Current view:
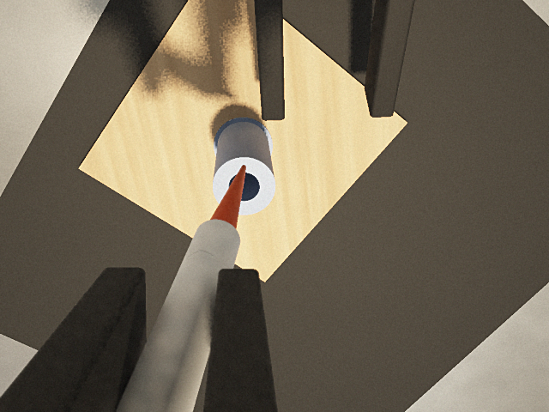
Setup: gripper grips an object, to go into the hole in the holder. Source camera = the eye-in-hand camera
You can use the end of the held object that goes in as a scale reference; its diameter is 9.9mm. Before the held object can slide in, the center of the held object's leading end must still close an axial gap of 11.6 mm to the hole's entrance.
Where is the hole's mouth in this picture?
(244, 187)
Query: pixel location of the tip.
(243, 167)
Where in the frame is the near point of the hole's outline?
(243, 172)
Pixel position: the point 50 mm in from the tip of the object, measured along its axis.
(219, 234)
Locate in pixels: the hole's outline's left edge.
(228, 187)
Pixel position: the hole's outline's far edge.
(244, 201)
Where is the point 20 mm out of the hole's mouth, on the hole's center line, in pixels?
(244, 207)
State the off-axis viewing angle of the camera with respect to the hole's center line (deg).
23.7 deg
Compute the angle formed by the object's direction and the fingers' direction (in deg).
20.0 deg
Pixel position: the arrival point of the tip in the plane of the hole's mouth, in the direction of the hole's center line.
(243, 156)
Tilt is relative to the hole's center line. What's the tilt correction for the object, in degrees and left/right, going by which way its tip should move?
9.1° left
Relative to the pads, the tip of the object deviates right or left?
right
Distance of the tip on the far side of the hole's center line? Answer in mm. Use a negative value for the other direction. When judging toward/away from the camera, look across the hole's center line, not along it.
-13.7
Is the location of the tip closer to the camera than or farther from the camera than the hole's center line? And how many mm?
closer, 13.7 mm
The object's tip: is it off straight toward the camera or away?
Toward, by 3.1°.
